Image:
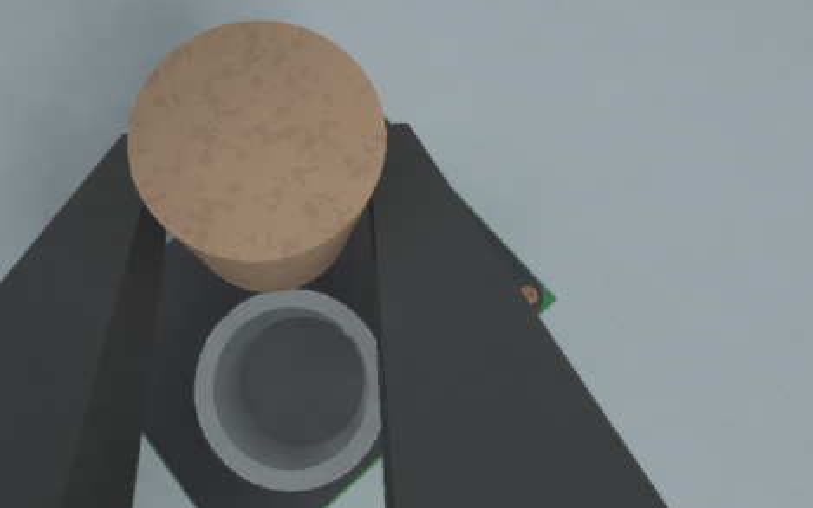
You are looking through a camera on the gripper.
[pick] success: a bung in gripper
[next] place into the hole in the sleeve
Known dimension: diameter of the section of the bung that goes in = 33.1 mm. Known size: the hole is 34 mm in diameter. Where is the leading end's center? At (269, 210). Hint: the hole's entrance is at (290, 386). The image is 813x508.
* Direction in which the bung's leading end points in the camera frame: [0.00, 0.30, 0.95]
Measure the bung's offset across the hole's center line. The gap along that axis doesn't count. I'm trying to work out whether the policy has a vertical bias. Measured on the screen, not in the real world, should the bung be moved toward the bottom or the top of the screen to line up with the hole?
Bottom
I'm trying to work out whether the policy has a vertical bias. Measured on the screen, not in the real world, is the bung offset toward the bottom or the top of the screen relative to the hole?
Top
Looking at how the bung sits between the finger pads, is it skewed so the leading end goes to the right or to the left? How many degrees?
Left, 4°
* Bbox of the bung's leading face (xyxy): [187, 133, 351, 292]
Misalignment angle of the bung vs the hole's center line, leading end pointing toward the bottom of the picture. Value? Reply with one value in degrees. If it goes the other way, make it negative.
3
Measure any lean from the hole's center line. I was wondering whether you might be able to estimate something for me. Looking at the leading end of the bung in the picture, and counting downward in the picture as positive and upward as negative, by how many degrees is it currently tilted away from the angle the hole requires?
+3°
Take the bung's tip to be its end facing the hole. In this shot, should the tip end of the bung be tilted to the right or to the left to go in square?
It should be tilted to the right.
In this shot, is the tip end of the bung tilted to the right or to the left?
It's tilted to the left.
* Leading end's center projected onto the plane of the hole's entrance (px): (282, 234)
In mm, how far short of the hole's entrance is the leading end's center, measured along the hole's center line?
Can't tell exactly from nearly end-on: about 17 to 33 mm. A look from the side would settle it.
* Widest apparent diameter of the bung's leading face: 164 px
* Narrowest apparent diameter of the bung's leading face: 157 px
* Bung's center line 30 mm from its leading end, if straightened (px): (247, 167)
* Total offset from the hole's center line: 33 mm
